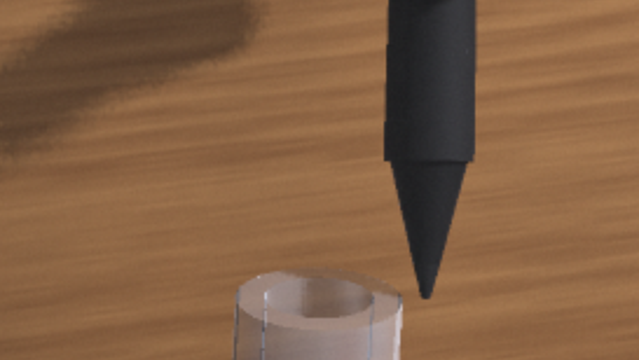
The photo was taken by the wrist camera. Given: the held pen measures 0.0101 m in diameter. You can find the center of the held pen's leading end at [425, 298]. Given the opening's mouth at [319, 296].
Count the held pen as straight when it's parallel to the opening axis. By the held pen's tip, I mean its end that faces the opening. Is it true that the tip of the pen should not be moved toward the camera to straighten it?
Yes
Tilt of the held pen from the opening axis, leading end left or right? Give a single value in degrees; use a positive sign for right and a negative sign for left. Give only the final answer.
2
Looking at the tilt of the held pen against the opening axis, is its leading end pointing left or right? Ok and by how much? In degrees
Right, 2°
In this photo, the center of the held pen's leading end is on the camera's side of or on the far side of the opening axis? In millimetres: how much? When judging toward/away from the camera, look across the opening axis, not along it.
Far side, 0.4 mm
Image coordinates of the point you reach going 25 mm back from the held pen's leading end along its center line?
[431, 67]
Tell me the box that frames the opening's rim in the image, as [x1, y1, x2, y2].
[264, 277, 373, 318]
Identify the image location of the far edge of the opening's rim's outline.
[323, 277]
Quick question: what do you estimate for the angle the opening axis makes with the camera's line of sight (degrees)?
69°
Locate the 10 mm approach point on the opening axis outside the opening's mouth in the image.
[325, 205]
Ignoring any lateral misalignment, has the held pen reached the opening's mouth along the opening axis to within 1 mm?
Yes
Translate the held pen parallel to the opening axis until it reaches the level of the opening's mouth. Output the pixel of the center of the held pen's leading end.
[425, 301]
